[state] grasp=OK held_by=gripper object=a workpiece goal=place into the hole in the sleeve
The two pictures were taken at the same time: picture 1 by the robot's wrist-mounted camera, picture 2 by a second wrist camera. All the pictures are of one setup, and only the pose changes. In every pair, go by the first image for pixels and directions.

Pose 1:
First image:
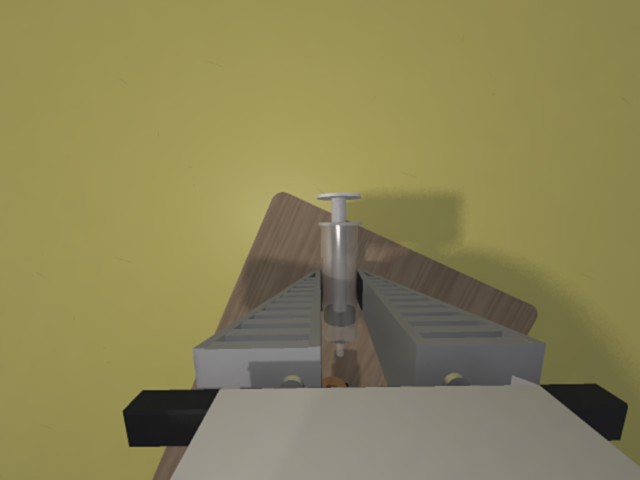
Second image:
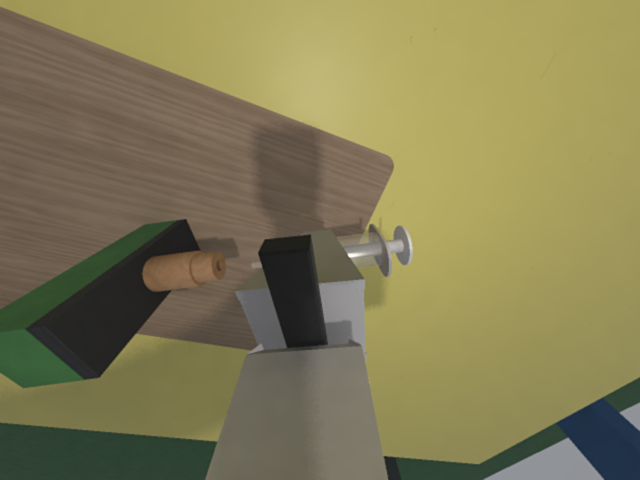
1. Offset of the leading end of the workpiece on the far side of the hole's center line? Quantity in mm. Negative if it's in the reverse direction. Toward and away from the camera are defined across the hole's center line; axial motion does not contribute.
4.0
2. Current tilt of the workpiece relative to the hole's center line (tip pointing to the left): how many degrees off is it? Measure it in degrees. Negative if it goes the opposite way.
0

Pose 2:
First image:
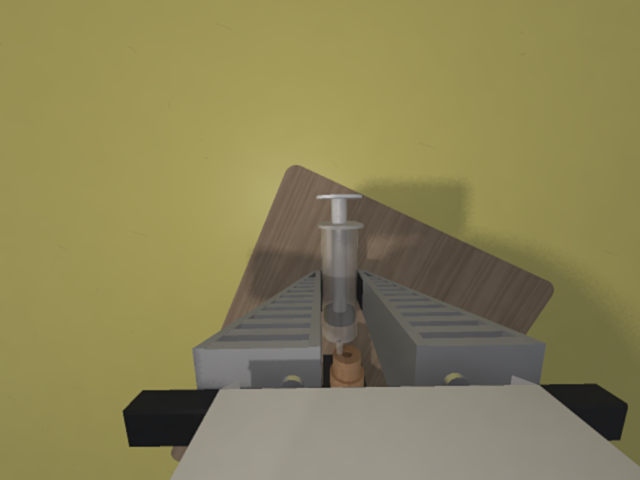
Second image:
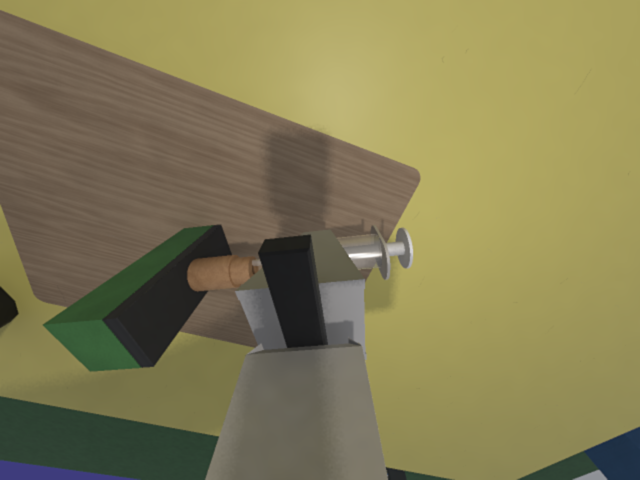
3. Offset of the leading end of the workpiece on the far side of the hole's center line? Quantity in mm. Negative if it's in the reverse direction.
0.4
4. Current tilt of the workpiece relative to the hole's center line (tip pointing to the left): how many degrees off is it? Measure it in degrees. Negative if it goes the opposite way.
0

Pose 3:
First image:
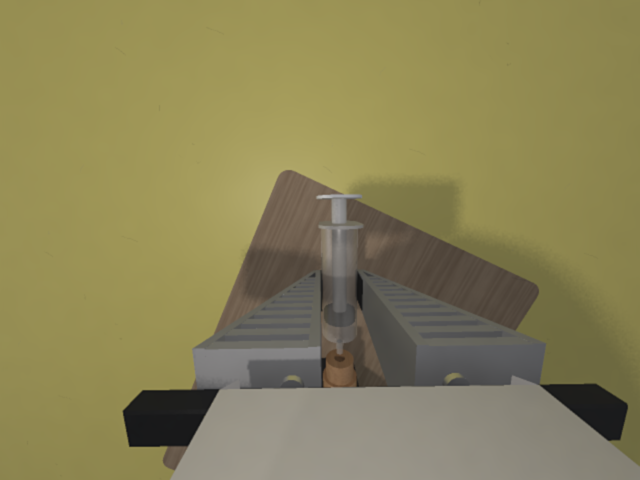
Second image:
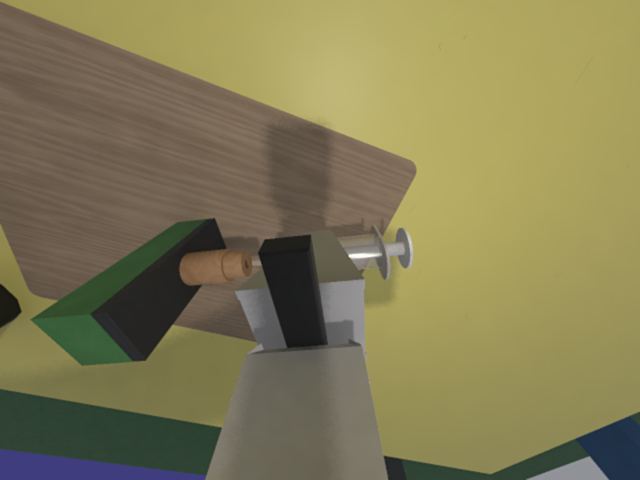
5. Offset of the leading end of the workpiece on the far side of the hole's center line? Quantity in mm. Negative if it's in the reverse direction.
0.0
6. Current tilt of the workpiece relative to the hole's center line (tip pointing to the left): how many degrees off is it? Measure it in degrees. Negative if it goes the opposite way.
0
